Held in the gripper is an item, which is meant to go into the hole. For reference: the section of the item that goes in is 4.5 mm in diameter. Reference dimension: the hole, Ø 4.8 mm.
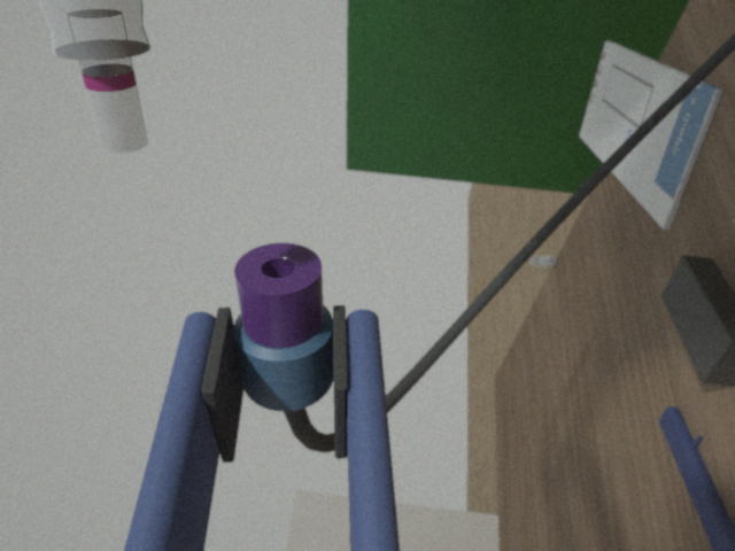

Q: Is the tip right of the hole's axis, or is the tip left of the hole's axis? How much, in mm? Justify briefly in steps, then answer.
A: Tip at [124, 144], hole at [278, 267]
Gap along the axis ≈ 23.6 mm
Pushed straight in, it lands at [170, 317]
Its miss has a component of 114.5 px left
Scale that way ≈ 7.6 px/mm
Offset = 114.5 / 7.6 = 15.1 mm
Answer: 15.1 mm left
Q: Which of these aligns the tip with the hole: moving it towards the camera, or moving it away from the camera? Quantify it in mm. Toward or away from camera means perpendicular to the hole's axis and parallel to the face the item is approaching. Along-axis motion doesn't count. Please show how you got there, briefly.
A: Tip at [124, 144], hole at [278, 267]
Gap along the axis ≈ 23.6 mm
Pushed straight in, it lands at [170, 317]
Its miss has a component of 31.8 px towards the camera
Scale that way ≈ 4.59 px/mm
Offset = 31.8 / 4.59 = 6.9 mm
Answer: 6.9 mm away
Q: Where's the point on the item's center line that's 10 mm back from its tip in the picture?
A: [101, 39]
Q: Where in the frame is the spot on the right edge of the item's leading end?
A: [148, 143]
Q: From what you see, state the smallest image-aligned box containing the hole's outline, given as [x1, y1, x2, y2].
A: [261, 257, 295, 277]
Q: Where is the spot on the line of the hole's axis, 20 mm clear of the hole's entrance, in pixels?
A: [266, 136]
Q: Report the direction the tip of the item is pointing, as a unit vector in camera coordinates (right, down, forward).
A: [-0.04, 0.82, 0.57]
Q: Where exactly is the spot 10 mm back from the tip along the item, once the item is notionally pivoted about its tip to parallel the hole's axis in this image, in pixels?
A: [97, 41]
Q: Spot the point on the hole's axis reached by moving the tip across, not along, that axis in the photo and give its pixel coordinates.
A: [263, 106]
